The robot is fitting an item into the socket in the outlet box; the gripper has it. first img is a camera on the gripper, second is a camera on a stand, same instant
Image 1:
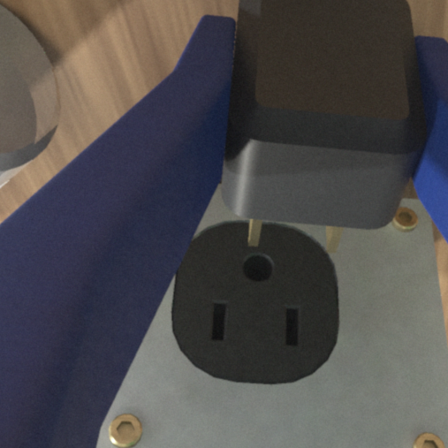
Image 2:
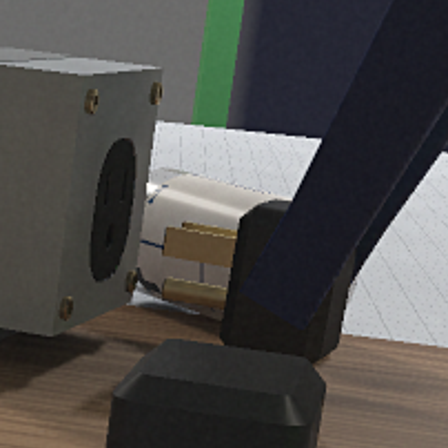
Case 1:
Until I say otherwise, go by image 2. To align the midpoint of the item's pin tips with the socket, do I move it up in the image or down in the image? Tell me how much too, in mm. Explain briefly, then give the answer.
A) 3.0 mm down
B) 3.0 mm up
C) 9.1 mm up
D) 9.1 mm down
Tip at (168, 261), socket at (113, 210)
Gap along the axis ≈ 15.4 mm
Pushed straight in, it lands at (102, 250)
Its miss has a component of 41.5 px down in the image
Scale that way ≈ 4.57 px/mm
Offset = 41.5 / 4.57 = 9.1 mm
So: C
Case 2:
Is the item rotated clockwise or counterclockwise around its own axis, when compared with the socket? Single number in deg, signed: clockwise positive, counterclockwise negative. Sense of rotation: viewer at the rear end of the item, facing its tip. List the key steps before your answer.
Across its tip, its midline runs from (162, 297) to (174, 223)
Matched to the socket, that would run from (162, 297) to (174, 224)
So it's rolled about 1° clockwise
So: 1
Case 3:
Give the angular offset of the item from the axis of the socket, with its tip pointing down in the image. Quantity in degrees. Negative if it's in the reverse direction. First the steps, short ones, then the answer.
Tip at (168, 261)
30 mm back along its center line: (301, 285)
If it were straight, that would be at (302, 282)
The difference has a component of 3.0 px down in the image
At about 4.74 px/mm, that's 3.0 / 4.74 = 0.6 mm
Its rear end leans asin(0.6 / 30) = 1° that way, so its tip points up in the image
So: -1
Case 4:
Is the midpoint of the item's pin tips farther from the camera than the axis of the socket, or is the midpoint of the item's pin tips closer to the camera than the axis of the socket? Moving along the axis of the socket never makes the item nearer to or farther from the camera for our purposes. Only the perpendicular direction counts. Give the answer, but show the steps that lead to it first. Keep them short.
Image 2: tip at (168, 261), socket at (113, 210)
Image 1: tip at (292, 209), socket at (256, 296)
Let g be the gap along the axis, d the offset away from image 2's camera, and s the offset downward in image 2
s ≈ 9.1 mm
In image 2 it looks 13.8 mm out along the axis: 0.96 g + 0.28 d = 13.8
In image 1 it looks 3.3 mm across the axis (right is positive): -1.0 d + 0.01 s = 3.3
Solving: g = 15.3 mm, d = -3.2 mm
So: Closer
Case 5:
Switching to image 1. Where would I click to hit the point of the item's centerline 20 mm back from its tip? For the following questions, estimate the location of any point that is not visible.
(310, 131)
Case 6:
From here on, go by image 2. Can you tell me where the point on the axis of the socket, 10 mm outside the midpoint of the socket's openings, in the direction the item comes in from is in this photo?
(156, 216)
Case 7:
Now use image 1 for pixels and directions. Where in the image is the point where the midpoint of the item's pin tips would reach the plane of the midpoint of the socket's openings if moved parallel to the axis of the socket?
(282, 256)
